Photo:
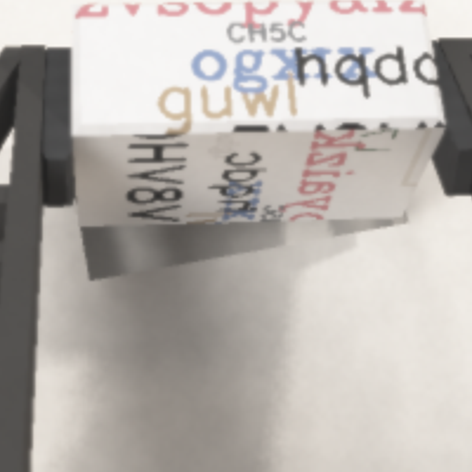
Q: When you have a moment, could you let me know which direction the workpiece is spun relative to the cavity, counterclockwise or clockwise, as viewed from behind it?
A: Clockwise
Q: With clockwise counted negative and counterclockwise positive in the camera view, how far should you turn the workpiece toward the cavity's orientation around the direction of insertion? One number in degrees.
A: +9°
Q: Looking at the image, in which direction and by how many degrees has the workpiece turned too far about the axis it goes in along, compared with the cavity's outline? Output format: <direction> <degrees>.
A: clockwise 9
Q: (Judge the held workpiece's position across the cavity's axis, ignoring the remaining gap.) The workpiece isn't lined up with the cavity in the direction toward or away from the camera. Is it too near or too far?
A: Too far
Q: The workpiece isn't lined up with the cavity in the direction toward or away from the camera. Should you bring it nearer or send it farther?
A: Nearer
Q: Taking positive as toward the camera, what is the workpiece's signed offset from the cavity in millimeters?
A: -1 mm
